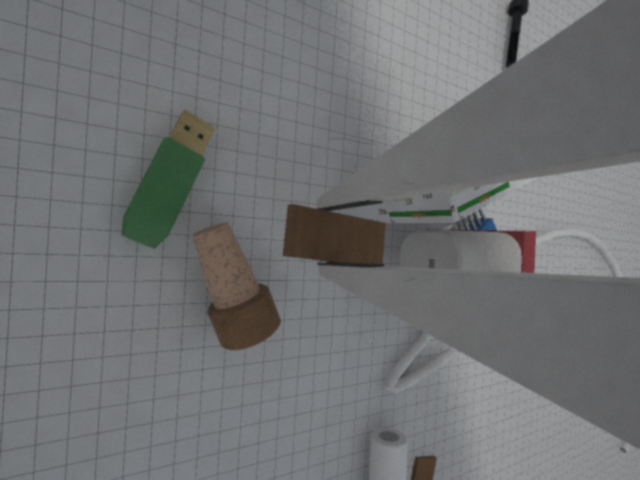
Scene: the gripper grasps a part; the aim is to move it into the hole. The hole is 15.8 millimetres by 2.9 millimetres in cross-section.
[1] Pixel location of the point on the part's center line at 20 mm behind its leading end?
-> (335, 237)
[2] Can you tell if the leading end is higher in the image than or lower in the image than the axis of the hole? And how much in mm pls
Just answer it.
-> 13 mm higher
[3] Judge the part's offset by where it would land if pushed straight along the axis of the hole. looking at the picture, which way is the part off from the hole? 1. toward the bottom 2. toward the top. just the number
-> 2
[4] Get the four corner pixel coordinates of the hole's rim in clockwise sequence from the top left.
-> (428, 258), (434, 259), (433, 298), (427, 297)
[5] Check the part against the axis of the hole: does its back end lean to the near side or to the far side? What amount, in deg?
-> 0.7° to the near side
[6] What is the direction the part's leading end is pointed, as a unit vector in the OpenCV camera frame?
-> [0.83, 0.13, 0.54]
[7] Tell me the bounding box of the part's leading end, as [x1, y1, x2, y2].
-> [377, 222, 386, 267]
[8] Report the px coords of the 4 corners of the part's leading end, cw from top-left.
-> (381, 223), (386, 222), (382, 267), (377, 267)
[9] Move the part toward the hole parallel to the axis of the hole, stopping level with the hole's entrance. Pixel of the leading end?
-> (443, 245)
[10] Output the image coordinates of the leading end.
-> (382, 245)
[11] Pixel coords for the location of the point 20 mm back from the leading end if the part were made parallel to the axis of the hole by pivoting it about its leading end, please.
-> (334, 244)
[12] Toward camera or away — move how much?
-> 7 mm away from the camera.
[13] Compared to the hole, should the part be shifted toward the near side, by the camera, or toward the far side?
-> Toward the far side, 7 mm.
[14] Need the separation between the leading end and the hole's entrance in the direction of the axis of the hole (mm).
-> 32
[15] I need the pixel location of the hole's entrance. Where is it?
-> (431, 278)
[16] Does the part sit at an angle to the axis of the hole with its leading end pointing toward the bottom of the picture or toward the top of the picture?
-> Down
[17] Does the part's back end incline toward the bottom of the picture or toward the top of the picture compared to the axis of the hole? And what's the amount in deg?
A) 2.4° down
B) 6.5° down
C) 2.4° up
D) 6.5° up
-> D
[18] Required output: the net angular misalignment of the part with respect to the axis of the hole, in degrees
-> 6.5
